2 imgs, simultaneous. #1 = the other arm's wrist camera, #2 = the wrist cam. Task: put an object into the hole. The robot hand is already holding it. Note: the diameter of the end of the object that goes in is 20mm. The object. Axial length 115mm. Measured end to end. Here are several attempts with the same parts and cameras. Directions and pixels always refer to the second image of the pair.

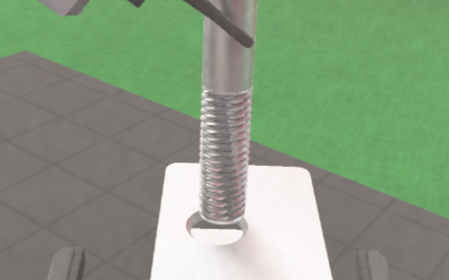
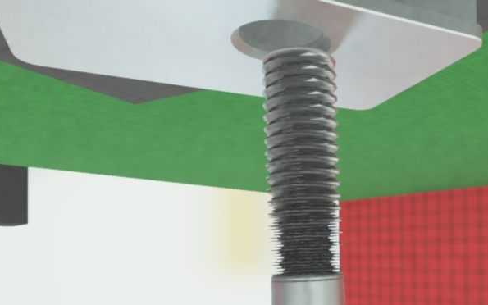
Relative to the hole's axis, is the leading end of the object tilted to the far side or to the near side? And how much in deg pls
0°

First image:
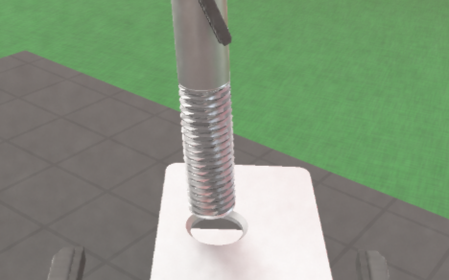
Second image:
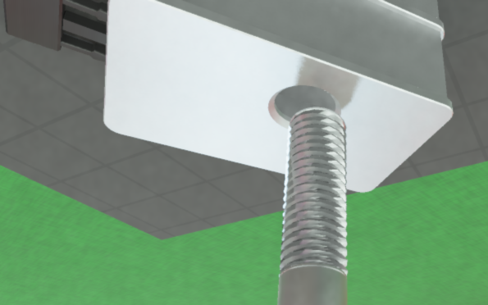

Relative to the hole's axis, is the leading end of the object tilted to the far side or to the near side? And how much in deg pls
far side, 6°

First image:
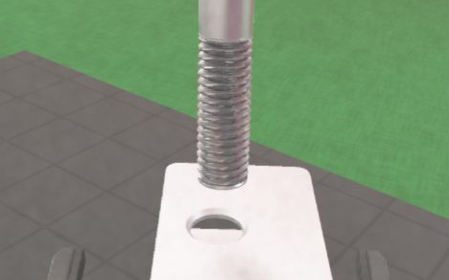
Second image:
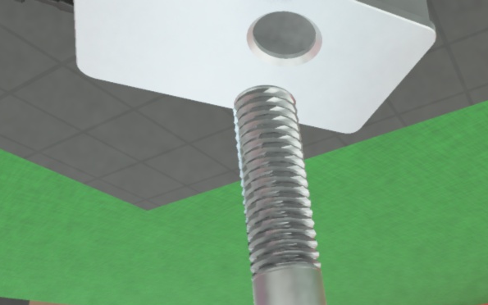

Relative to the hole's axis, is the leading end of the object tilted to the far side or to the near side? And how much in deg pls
0°

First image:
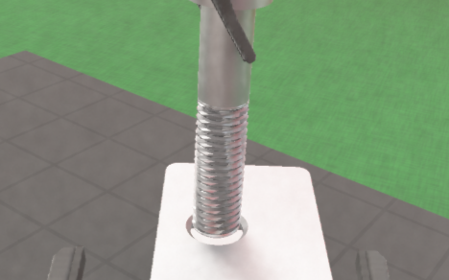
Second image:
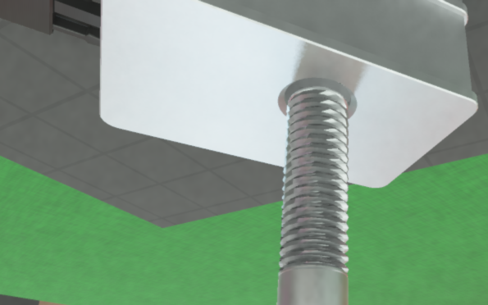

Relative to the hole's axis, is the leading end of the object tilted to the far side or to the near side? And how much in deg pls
0°
